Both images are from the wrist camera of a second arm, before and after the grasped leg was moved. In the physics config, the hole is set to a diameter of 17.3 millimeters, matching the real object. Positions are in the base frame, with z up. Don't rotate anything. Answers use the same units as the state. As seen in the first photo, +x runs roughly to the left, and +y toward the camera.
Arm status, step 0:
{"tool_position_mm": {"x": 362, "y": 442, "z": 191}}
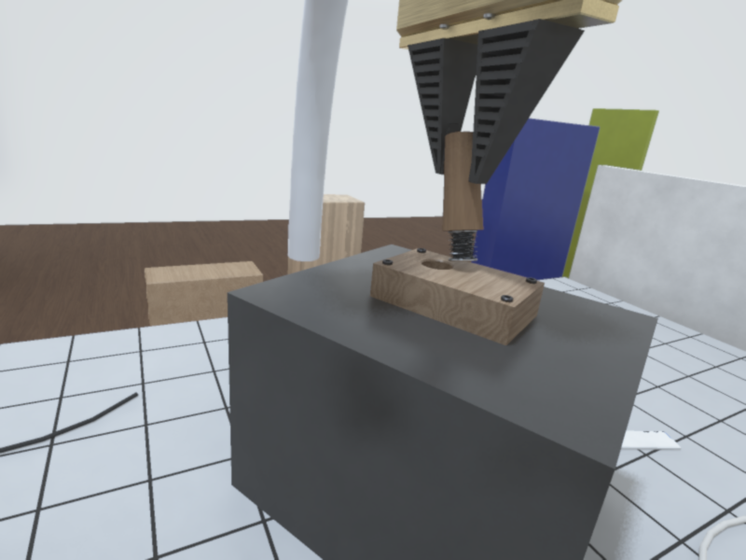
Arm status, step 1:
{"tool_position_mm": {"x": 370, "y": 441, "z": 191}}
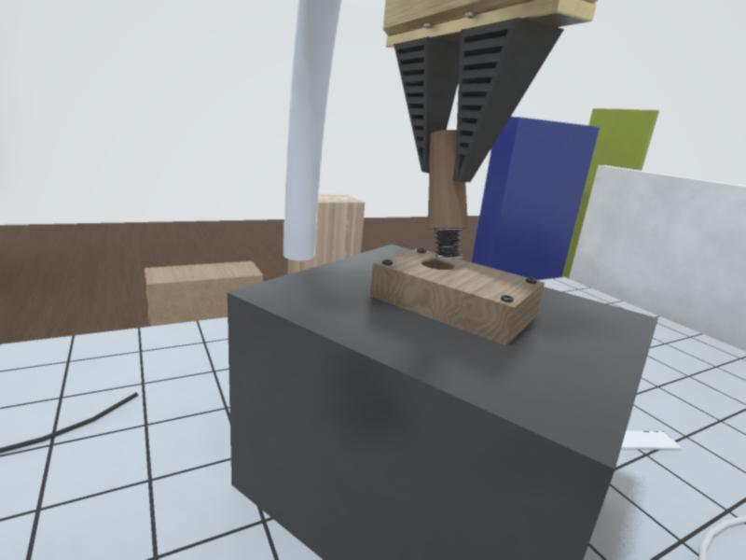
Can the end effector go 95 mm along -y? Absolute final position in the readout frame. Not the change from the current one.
{"x": 370, "y": 346, "z": 191}
